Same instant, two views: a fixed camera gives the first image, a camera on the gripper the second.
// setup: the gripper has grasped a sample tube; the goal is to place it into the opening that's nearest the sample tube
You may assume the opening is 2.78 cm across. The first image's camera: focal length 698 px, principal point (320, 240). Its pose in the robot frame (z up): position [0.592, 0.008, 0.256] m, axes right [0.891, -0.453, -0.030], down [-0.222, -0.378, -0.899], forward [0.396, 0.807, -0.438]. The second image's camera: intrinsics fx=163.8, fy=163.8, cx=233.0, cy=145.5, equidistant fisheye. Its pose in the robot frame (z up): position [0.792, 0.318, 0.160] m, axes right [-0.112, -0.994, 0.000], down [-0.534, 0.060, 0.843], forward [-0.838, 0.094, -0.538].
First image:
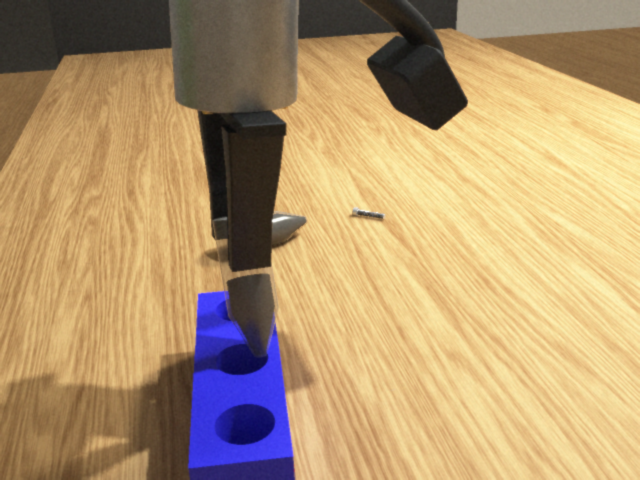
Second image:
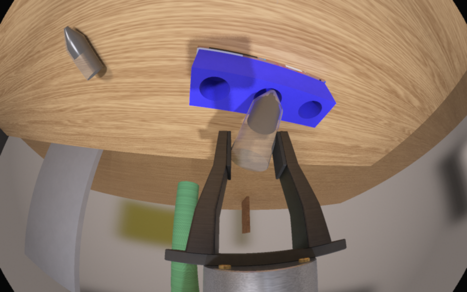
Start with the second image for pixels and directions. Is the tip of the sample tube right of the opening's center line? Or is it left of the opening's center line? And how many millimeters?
right, 5.8 mm
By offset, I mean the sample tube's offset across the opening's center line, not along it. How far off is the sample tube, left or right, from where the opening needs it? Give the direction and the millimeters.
5.8 mm right
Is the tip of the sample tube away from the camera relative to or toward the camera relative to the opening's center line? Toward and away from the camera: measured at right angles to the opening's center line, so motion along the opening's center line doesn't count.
toward
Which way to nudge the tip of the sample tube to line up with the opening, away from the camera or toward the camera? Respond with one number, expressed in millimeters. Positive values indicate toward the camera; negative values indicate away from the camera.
-8.2
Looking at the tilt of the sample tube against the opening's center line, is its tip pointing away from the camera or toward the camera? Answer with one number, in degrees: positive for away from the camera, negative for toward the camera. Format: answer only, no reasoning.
7
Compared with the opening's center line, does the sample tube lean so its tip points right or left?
right
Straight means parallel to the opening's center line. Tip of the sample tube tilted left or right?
Right
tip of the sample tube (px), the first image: (260, 355)
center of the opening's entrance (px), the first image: (241, 358)
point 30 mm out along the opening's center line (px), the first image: (237, 309)
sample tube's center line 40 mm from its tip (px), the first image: (248, 280)
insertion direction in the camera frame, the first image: [0.03, 0.90, 0.44]
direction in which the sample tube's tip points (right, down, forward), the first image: [0.15, 0.98, 0.11]
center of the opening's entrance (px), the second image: (267, 99)
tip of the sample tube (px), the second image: (272, 92)
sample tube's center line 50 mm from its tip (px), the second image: (258, 133)
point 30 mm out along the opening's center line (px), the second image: (272, 123)
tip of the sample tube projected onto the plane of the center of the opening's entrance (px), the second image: (272, 91)
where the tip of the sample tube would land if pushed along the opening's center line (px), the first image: (261, 357)
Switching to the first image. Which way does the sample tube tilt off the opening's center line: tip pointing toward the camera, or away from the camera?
toward
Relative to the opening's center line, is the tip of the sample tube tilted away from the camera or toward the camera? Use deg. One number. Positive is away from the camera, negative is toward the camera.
-20
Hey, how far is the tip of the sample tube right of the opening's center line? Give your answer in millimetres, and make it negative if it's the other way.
10.0
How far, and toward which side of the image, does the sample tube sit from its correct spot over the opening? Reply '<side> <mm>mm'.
right 10.0mm
